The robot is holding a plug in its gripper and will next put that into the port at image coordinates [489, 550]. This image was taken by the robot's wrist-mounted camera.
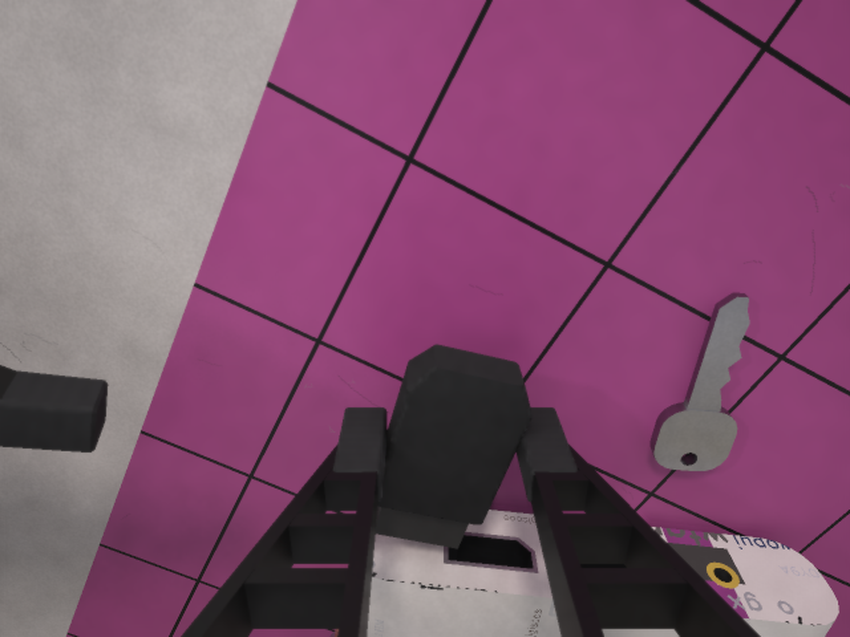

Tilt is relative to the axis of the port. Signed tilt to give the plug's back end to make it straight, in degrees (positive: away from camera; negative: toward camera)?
+2°

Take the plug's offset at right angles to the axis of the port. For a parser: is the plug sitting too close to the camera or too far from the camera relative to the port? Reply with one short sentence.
It is too close to the camera.

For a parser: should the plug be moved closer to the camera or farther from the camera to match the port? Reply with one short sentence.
It should be moved farther from the camera.

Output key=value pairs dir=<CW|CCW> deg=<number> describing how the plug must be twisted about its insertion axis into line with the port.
dir=CW deg=3

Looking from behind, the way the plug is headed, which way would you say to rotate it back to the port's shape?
Clockwise.

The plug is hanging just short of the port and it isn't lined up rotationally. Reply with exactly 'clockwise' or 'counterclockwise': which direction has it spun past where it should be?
counterclockwise

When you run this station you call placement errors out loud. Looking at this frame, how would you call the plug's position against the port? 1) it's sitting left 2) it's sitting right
1

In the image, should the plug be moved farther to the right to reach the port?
Yes

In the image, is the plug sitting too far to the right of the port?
No

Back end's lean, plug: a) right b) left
a
